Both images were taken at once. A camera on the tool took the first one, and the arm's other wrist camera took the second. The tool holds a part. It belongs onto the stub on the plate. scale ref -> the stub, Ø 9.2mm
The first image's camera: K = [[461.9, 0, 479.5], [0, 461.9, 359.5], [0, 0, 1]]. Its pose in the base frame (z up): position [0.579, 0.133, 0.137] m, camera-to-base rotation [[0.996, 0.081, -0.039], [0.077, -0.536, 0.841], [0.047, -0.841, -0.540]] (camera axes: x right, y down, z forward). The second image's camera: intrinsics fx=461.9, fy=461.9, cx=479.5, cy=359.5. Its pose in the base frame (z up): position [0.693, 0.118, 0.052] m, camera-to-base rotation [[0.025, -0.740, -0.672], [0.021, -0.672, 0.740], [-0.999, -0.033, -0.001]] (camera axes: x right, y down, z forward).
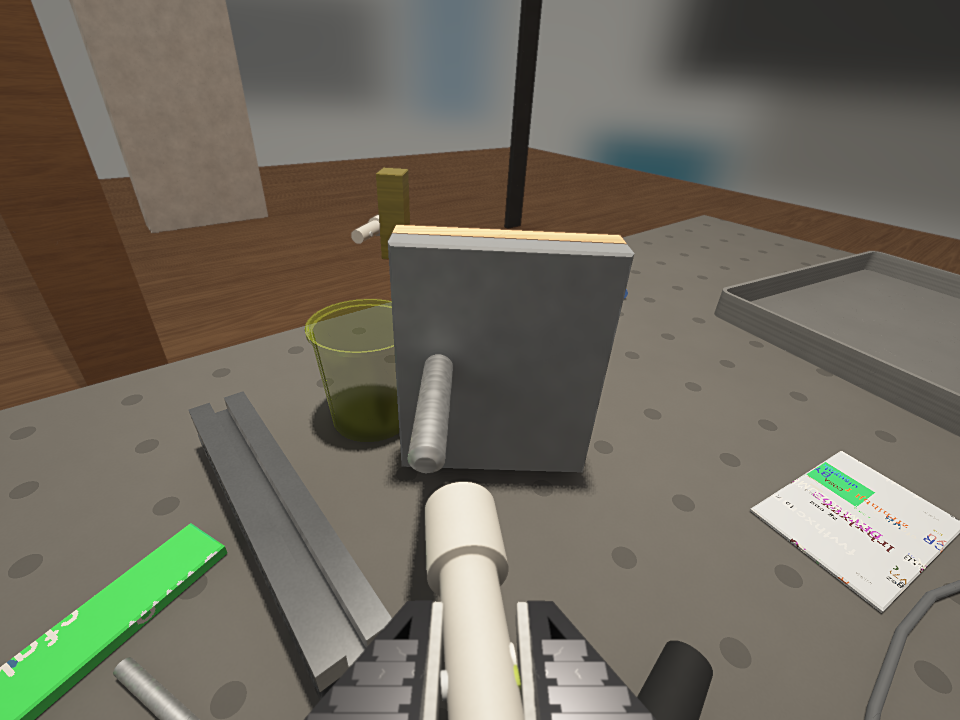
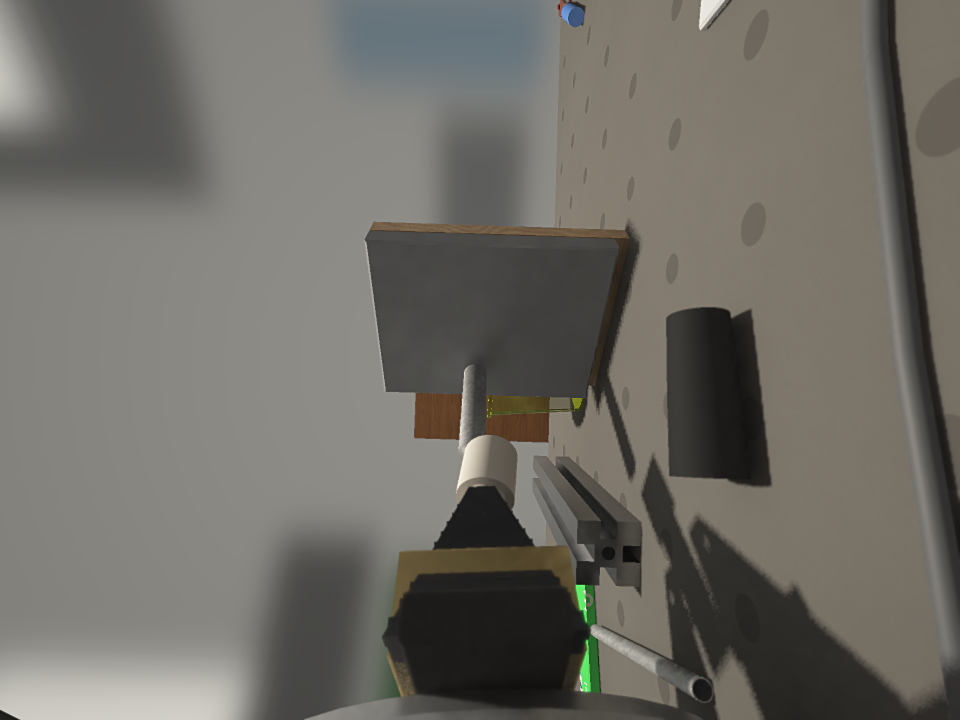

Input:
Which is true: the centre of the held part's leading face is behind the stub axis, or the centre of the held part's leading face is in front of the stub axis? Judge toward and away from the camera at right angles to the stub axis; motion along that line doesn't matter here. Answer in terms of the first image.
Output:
behind
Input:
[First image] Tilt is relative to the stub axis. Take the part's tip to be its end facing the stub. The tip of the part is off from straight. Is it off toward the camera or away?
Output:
away
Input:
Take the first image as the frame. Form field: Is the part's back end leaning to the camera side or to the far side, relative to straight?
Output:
The back end leans 6.1° to the camera side.
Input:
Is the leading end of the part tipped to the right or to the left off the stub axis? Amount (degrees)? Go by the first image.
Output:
left, 6.8°
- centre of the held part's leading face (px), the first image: [459, 508]
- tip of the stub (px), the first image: [425, 465]
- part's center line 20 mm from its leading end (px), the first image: [469, 582]
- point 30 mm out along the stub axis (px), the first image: [410, 581]
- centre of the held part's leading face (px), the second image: [491, 455]
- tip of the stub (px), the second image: [471, 454]
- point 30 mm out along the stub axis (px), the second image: [468, 535]
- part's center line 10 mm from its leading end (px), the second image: [487, 477]
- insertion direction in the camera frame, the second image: [0.02, -0.61, 0.79]
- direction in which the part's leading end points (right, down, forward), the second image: [0.11, -0.50, 0.86]
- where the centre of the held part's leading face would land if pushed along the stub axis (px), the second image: [491, 437]
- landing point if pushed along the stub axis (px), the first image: [460, 484]
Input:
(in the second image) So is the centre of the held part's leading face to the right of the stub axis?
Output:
yes
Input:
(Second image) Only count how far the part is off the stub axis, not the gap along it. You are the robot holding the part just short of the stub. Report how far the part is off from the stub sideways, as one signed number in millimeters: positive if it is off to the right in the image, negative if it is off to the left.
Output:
+6.3 mm
